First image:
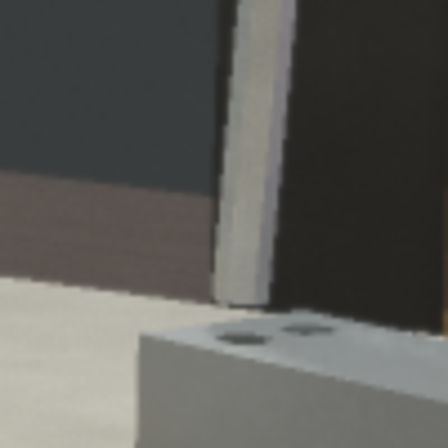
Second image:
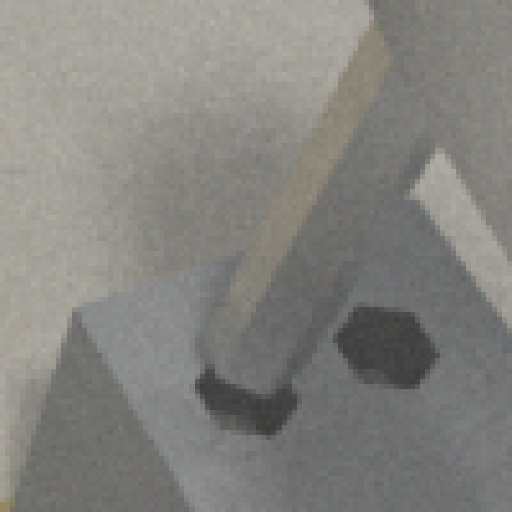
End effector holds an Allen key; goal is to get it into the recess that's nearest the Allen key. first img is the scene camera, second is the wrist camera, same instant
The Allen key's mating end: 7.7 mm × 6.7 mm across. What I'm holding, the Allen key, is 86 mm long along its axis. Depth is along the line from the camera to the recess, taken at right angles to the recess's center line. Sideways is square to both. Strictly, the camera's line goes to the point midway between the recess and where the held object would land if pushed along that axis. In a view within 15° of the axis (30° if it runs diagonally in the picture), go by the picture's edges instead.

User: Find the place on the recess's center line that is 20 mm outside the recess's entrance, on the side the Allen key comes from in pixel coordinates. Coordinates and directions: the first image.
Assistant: (247, 195)
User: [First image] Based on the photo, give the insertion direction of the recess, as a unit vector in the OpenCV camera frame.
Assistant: [-0.05, 0.99, 0.16]
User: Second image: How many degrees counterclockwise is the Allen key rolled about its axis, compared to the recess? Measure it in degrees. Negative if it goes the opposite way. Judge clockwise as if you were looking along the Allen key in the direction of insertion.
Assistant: -14
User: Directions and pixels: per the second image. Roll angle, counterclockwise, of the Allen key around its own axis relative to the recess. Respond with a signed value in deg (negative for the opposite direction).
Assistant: -14
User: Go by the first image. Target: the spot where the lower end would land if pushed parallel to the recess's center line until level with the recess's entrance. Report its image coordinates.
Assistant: (238, 339)
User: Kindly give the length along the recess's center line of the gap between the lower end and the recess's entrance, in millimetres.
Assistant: 5 mm
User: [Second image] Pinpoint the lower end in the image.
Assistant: (251, 355)
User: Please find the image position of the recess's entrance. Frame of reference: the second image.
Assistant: (246, 393)
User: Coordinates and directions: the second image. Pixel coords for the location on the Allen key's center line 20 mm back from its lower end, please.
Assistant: (326, 223)
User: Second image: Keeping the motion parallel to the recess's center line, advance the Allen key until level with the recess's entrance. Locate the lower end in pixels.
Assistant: (237, 388)
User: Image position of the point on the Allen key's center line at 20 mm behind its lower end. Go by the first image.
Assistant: (252, 159)
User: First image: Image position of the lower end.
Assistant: (239, 302)
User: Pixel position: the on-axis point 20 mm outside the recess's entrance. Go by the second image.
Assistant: (304, 255)
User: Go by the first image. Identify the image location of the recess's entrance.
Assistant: (243, 339)
